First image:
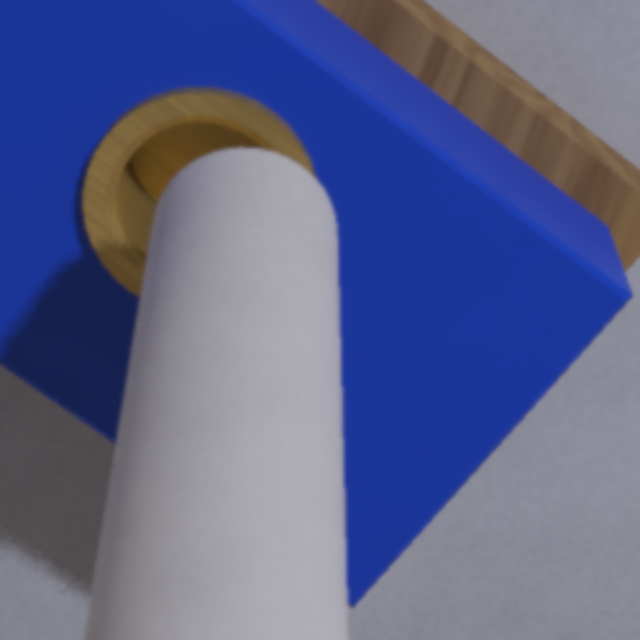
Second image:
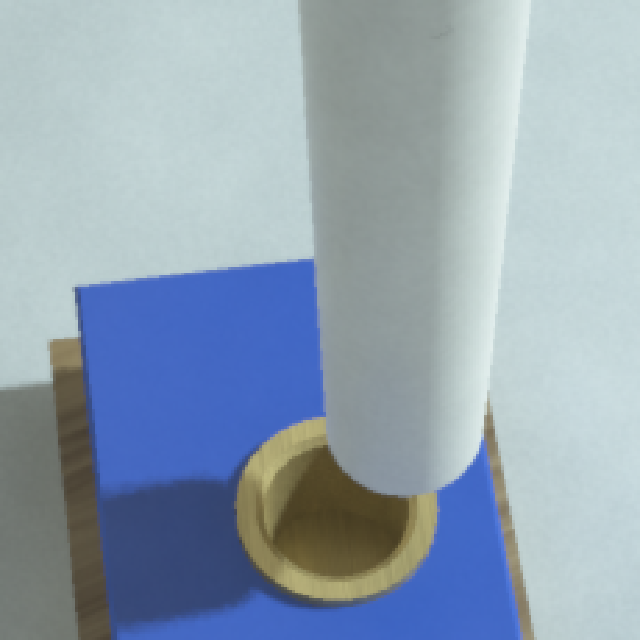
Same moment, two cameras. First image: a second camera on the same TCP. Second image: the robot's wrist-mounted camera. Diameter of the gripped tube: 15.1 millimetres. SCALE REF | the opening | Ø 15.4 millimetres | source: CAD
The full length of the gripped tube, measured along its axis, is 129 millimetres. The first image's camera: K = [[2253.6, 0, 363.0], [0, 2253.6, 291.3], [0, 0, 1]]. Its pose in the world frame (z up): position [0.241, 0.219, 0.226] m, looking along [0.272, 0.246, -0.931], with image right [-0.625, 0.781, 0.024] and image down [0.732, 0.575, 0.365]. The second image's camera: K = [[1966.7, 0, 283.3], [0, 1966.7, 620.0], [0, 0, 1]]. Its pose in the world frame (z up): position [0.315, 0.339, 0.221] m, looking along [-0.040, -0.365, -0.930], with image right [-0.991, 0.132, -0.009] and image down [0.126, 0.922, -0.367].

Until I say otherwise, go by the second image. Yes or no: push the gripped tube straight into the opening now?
No. Tilt the gripped tube's rear end 2° right and 2° away from the camera, pivoting on its tip. Move the gripped tube 6 mm left. Then slide it straight in.
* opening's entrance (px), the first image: (200, 205)
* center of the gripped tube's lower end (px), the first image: (244, 234)
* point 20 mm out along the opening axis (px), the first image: (190, 286)
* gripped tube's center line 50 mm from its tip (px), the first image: (222, 550)
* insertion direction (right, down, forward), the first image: [-0.02, -0.37, 0.93]
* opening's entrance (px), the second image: (336, 506)
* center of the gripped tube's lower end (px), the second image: (404, 423)
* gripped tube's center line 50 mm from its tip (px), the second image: (410, 128)
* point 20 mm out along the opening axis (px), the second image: (339, 418)
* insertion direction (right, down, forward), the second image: [0.01, 0.37, 0.93]
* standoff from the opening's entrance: 19 mm
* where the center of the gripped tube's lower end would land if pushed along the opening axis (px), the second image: (395, 507)
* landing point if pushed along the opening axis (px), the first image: (250, 161)

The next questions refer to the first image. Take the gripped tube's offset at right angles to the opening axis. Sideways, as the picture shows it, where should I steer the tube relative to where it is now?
Further left

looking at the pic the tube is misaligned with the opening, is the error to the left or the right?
to the right
